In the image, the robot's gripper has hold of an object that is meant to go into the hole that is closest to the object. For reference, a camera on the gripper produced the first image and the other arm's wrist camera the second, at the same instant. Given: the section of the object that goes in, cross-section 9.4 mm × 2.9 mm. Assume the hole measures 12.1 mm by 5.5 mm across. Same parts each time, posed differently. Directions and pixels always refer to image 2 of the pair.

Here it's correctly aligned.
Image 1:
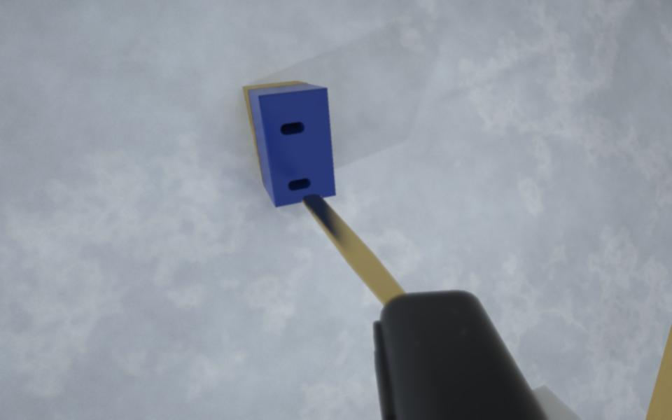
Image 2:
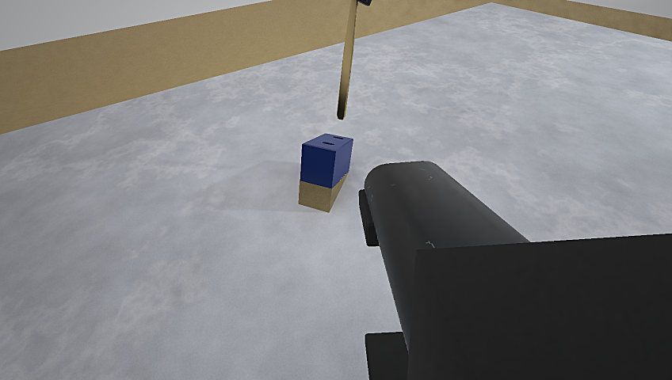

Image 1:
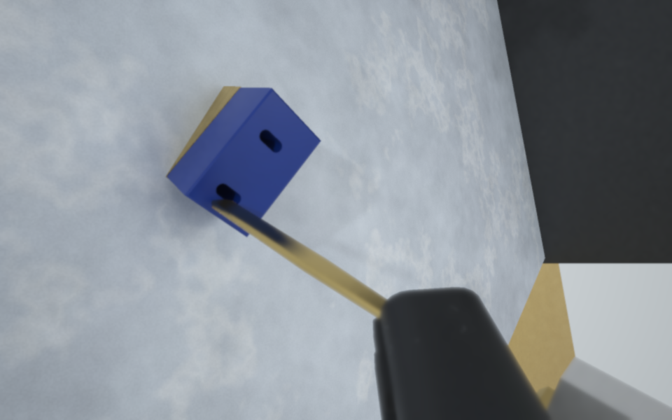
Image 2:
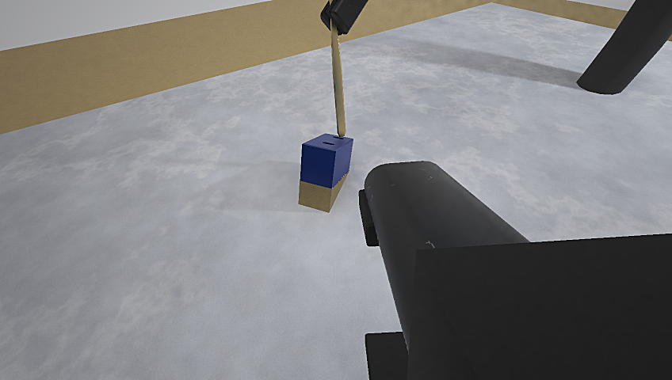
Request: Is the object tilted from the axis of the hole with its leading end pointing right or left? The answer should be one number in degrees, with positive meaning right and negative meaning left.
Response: +11
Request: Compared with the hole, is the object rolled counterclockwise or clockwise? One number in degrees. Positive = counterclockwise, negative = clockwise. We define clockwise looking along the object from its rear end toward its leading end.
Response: +37
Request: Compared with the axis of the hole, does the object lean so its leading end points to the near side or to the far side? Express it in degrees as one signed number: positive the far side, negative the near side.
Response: 0
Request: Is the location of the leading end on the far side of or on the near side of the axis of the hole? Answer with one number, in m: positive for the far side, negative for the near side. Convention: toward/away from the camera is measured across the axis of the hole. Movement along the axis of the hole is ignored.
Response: +0.0039
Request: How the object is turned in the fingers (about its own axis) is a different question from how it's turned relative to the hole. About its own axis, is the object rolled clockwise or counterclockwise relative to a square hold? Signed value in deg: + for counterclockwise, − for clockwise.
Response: -13
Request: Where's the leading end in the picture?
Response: x=341, y=136
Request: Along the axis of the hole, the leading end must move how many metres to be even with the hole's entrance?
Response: 0.0011 m

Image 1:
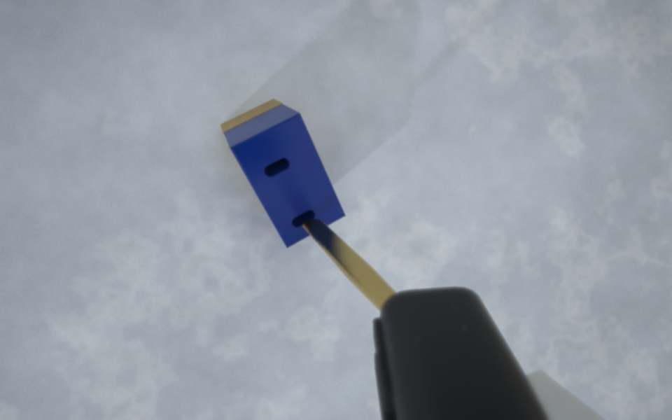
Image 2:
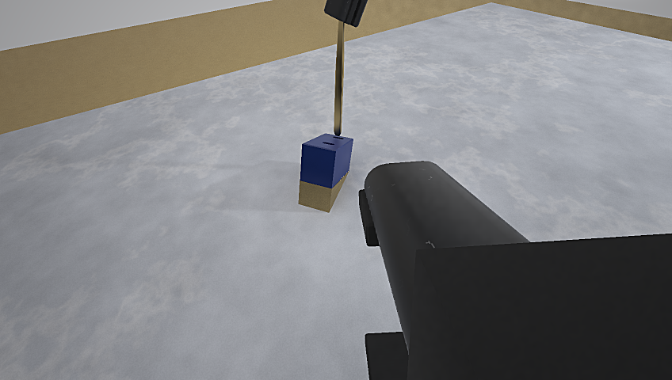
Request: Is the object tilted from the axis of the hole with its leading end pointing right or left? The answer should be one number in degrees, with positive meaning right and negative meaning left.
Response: +4
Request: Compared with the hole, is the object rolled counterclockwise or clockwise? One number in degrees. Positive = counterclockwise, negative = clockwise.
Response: -18
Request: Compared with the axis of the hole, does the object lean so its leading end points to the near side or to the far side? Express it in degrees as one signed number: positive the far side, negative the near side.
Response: +5
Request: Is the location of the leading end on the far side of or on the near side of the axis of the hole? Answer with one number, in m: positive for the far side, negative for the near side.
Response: +0.0026
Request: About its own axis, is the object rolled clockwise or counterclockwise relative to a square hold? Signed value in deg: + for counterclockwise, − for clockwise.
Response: 0
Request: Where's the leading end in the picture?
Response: x=337, y=135
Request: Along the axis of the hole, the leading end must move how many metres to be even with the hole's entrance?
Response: 0.0017 m
